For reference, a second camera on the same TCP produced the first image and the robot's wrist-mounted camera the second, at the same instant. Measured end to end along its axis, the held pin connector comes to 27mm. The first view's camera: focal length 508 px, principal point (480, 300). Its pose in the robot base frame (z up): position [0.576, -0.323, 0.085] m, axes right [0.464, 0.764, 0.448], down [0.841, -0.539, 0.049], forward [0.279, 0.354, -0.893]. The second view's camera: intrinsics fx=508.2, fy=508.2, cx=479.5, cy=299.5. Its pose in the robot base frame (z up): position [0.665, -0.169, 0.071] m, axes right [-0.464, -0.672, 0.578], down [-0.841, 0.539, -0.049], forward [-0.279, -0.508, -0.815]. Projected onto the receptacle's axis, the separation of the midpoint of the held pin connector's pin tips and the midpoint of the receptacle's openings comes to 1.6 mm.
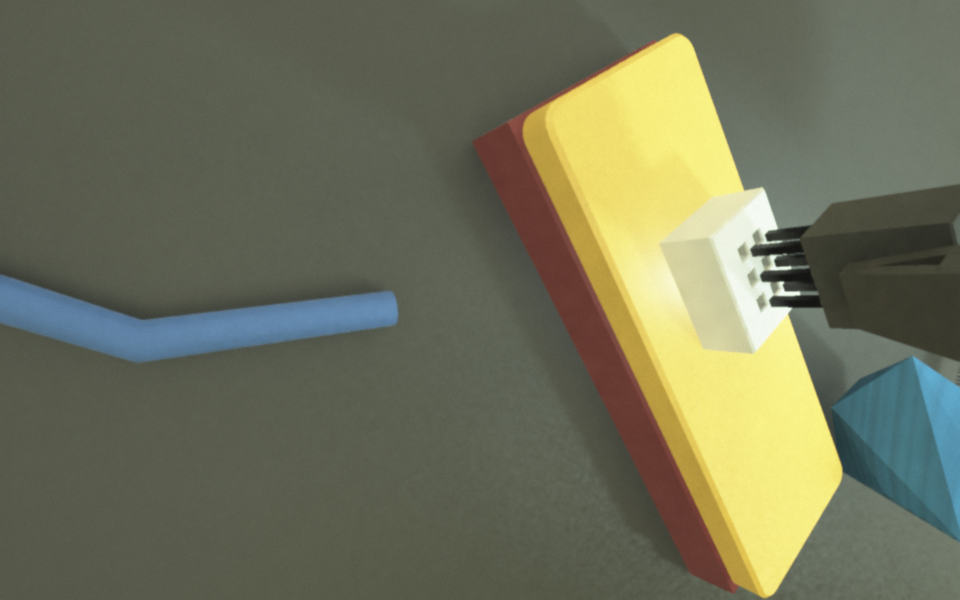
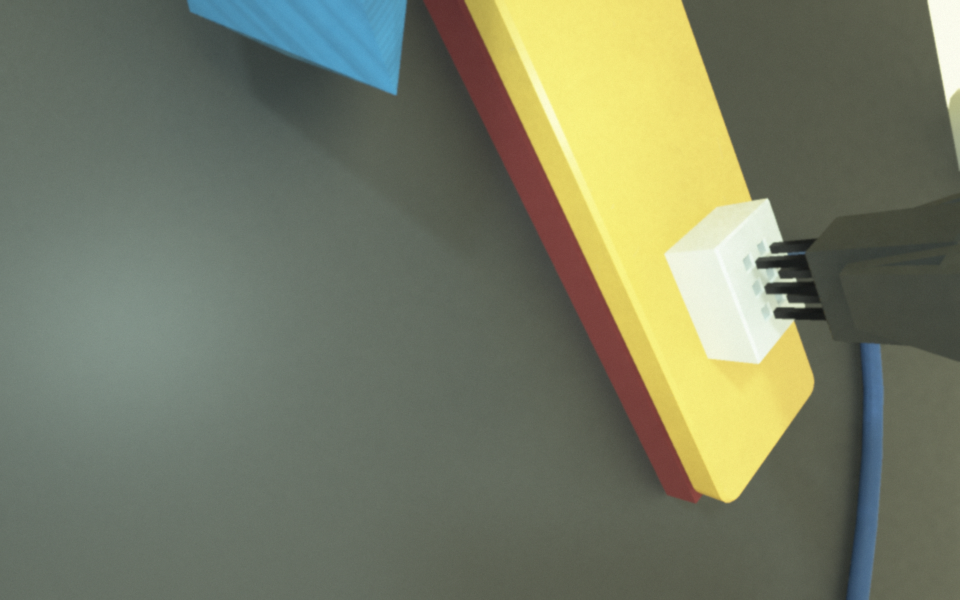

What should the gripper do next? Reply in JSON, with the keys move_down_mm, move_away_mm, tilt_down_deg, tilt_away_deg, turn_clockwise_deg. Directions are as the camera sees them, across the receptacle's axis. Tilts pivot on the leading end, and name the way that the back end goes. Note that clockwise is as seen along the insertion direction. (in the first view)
{"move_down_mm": 0.1, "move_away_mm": -0.1, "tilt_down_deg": 0, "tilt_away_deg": 0, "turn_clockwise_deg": 0}
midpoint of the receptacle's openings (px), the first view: (760, 270)
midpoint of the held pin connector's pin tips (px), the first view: (769, 268)
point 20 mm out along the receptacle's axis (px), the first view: (899, 263)
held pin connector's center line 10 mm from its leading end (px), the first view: (833, 265)
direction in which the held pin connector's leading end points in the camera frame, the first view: [-0.51, 0.00, 0.86]
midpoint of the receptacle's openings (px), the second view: (765, 280)
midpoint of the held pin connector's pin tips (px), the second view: (774, 280)
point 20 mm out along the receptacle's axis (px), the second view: (903, 275)
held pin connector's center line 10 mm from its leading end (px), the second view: (838, 278)
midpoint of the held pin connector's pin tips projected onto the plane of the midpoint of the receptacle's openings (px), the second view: (764, 281)
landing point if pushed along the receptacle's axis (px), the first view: (760, 269)
